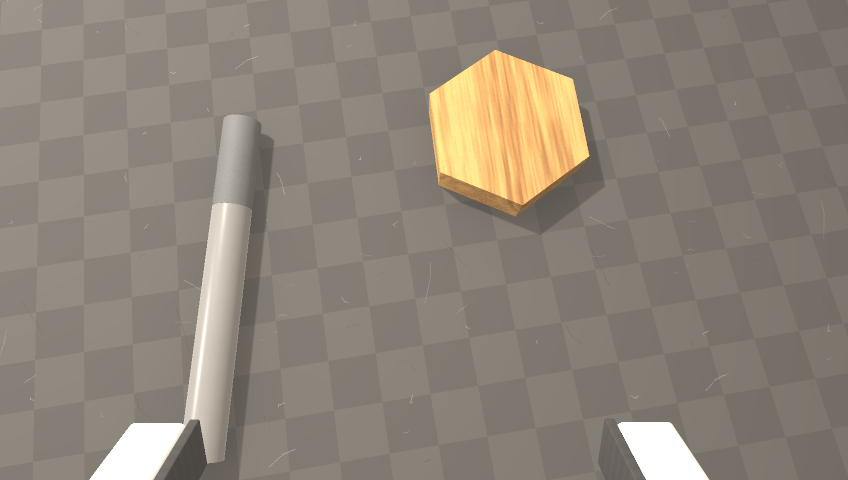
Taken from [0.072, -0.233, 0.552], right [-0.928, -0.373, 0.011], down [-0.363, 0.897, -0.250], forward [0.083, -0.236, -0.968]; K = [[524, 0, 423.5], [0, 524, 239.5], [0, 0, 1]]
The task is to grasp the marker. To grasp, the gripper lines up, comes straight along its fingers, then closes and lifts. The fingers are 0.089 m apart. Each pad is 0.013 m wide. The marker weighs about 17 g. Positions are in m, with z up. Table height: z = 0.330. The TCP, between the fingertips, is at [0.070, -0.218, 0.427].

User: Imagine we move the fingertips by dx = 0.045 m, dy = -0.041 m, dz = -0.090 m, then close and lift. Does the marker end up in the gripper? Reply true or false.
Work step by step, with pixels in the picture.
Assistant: Open fingertips: [239, 276] and [454, 276]
Their height above the table: 0.007 m
Way in: a finger hits the marker at [212, 304].
Answer: false

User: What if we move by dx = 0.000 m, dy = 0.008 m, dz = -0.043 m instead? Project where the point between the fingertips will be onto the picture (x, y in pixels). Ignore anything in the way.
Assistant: [396, 450]

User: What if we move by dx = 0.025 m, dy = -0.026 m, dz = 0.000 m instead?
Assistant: [347, 294]

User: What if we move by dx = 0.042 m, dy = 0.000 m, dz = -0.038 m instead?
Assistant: [278, 370]

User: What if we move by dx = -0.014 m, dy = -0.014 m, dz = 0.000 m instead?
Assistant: [483, 404]

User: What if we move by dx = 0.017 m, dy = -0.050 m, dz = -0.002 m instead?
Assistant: [414, 218]

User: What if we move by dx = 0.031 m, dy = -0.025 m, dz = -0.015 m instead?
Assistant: [334, 296]
